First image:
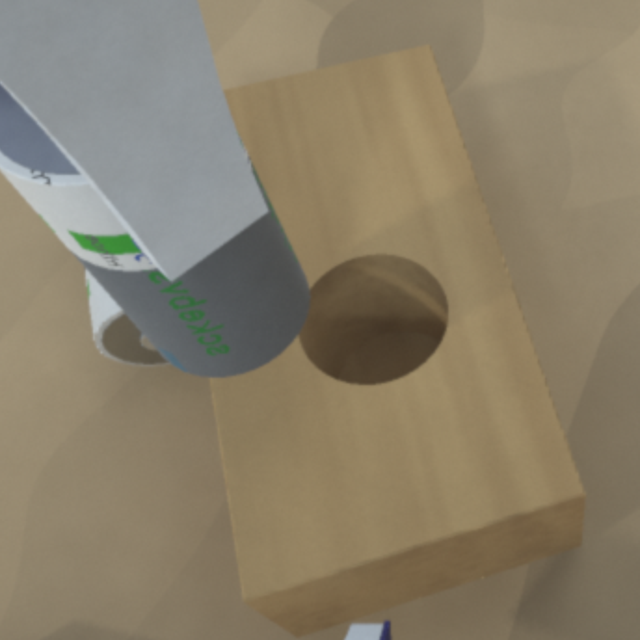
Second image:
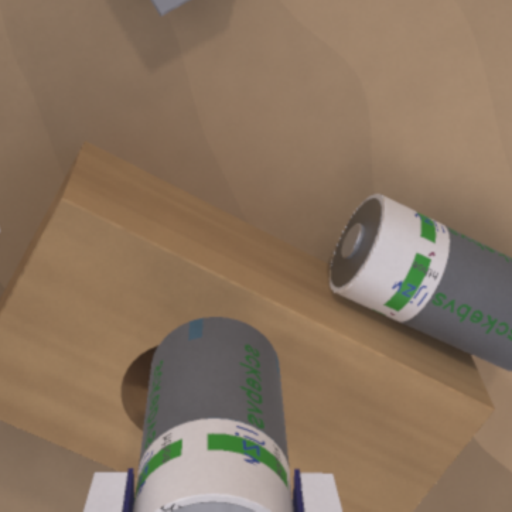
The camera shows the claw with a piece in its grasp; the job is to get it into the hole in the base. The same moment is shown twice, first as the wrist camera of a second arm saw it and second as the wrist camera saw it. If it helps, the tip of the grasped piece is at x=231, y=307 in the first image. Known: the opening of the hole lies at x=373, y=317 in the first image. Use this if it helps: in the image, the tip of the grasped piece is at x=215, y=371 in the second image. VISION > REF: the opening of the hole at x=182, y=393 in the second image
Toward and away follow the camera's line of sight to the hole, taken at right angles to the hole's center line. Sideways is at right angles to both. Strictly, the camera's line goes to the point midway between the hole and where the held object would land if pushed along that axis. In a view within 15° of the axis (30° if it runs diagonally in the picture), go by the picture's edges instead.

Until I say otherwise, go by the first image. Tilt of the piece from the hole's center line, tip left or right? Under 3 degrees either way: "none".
none
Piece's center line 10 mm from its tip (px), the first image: x=210, y=275
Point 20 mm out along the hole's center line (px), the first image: x=352, y=259
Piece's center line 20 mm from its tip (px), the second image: x=214, y=435
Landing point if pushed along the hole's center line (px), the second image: x=216, y=320
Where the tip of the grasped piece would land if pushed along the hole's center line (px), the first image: x=265, y=359
